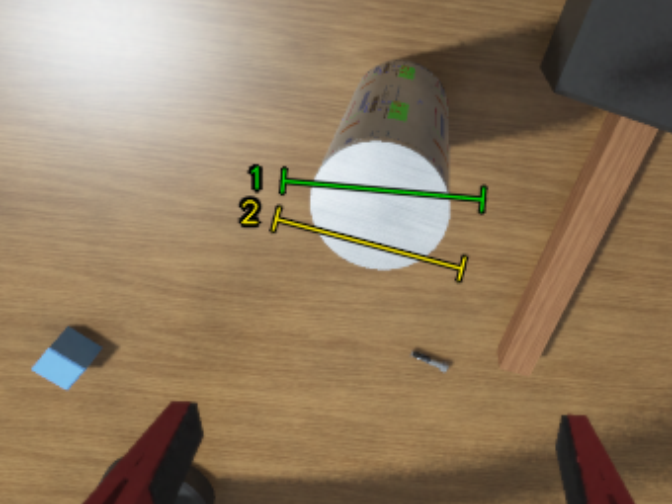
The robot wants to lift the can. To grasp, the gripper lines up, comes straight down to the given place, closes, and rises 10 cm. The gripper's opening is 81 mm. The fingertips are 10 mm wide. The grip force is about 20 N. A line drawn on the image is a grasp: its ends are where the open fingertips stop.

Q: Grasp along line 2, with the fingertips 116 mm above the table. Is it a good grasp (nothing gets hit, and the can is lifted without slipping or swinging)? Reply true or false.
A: false
